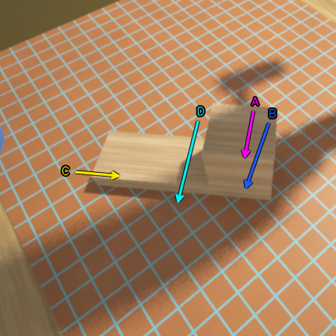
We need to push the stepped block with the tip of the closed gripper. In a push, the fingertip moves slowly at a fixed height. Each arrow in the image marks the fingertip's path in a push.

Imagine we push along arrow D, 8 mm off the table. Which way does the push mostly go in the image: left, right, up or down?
down

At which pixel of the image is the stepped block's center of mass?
(214, 156)

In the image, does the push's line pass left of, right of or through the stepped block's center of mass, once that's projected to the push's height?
Left of it

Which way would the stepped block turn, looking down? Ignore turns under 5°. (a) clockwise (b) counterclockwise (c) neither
b
